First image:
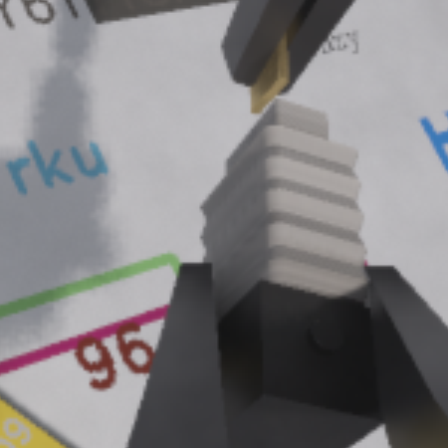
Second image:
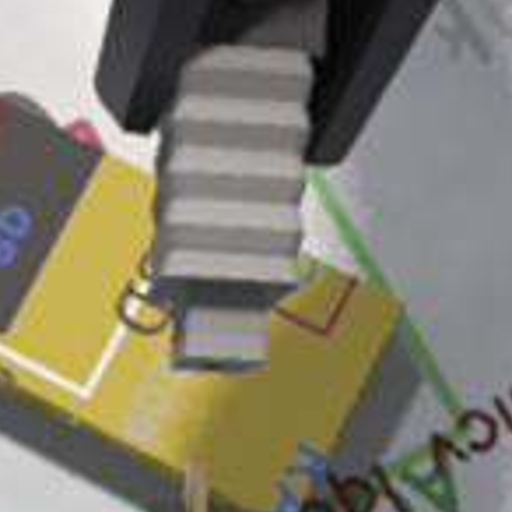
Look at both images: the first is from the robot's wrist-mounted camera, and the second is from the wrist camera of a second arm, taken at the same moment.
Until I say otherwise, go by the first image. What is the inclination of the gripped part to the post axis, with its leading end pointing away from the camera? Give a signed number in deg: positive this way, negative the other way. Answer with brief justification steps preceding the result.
If it were straight, the gripped part would be seen about 54° from end-on
It's seen about 51° from end-on
Its rear end leans 54 - 51 = 3° nearer to the camera, so its leading end points further from the camera
Answer: 3

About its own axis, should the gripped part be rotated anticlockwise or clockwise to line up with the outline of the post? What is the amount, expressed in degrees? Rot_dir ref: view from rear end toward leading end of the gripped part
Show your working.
Across its leading end, its midline runs from (249, 129) to (300, 145)
Matched to the post, that would run from (249, 129) to (299, 145)
So it's rolled about 2° anticlockwise
Answer: clockwise, 2°

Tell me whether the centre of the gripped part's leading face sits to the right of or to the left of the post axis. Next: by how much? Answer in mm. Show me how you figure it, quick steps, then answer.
Leading end at (275, 137), post at (269, 96)
Gap along the axis ≈ 11.9 mm
Pushed straight on, it lands at (273, 81)
Its miss has a component of 4.2 px to the right
Scale that way ≈ 5.85 px/mm
Offset = 4.2 / 5.85 = 0.7 mm
Answer: right, 0.7 mm

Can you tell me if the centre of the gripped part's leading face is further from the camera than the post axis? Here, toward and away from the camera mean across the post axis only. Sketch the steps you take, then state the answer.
The first image: leading end at (275, 137), post at (269, 96)
The second image: leading end at (214, 366), post at (196, 464)
Let g be the gap along the axis, d the offset away from the first image's camera, and s the offset to the right in the first image
s ≈ 0.7 mm
In the first image it looks 6.8 mm out along the axis: 0.79 g + 0.62 d = 6.8
In the second image it looks 12.0 mm out along the axis: 1.0 g - 0.04 d + 0.03 s = 12.0
Solving: g = 11.8 mm, d = -4.1 mm
Answer: no

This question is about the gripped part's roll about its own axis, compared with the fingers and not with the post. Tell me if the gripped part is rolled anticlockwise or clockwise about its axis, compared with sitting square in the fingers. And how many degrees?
clockwise, 24°

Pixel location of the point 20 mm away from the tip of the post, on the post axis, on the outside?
(272, 192)

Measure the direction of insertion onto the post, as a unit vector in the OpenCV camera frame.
[0.03, -0.85, 0.53]

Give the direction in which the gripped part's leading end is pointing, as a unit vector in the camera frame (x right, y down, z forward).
[0.03, -0.82, 0.57]

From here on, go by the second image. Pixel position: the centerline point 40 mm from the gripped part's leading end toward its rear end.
(232, 46)

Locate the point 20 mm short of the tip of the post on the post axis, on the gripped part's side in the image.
(201, 306)

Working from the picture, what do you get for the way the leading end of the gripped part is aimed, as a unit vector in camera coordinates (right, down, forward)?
[-0.06, 1.00, -0.05]

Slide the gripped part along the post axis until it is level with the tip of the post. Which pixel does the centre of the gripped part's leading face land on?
(211, 463)
